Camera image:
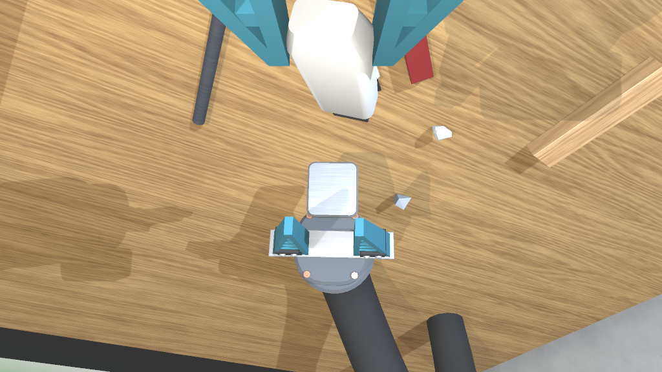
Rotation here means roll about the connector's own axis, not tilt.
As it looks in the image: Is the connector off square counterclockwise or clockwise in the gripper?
clockwise

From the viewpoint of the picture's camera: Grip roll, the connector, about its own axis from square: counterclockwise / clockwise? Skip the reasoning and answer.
clockwise
